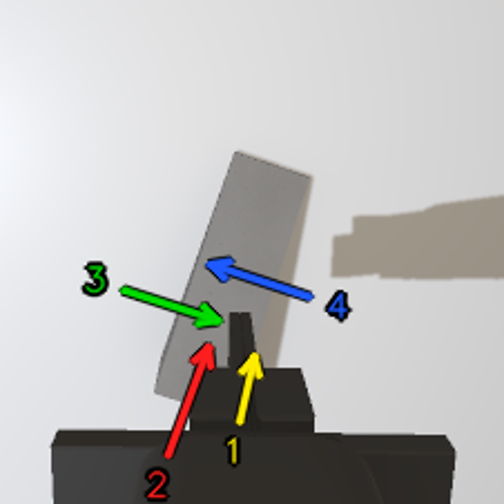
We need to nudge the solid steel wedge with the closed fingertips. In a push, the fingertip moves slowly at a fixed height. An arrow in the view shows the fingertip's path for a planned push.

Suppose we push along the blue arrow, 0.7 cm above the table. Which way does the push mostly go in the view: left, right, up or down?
left

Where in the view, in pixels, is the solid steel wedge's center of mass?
(222, 306)

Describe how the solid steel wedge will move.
It slides, and turns counterclockwise by about 35° (seen from above).
